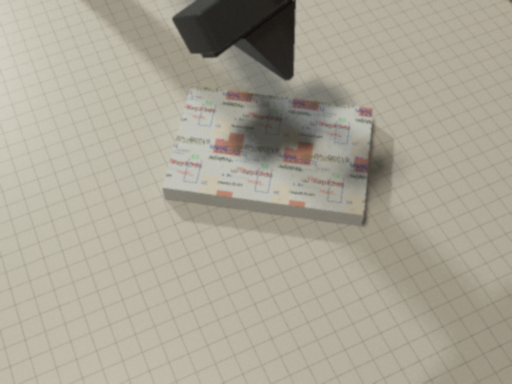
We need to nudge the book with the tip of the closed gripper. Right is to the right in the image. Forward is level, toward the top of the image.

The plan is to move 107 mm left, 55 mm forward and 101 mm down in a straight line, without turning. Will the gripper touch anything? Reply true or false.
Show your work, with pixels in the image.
Path of the gripper's tip: [289, 78] to [177, 105]
Height above the table: 131 mm to 30 mm
Nothing is in the way.
Answer: false
